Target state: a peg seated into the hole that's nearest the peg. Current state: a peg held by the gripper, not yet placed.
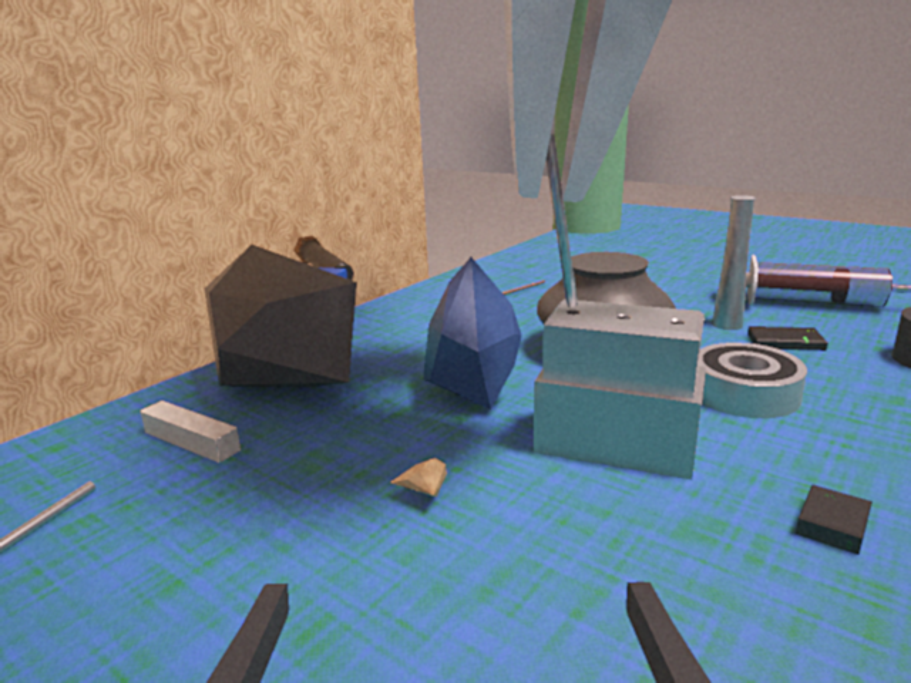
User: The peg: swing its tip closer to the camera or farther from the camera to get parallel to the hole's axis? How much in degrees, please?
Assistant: closer, 4°

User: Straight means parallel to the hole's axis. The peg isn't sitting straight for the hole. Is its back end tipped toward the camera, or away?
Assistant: Toward

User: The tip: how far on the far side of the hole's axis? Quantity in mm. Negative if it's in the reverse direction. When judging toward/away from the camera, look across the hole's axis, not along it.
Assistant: +2.1

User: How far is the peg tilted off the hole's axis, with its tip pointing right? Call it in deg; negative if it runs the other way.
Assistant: +9

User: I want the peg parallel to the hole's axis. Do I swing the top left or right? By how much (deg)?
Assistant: right, 9°

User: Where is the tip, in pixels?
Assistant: [572, 304]

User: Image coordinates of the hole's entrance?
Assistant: [573, 312]

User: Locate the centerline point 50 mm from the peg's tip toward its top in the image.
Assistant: [553, 174]

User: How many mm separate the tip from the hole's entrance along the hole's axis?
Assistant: 2.2 mm

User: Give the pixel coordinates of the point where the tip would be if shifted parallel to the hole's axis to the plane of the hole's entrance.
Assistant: [572, 310]
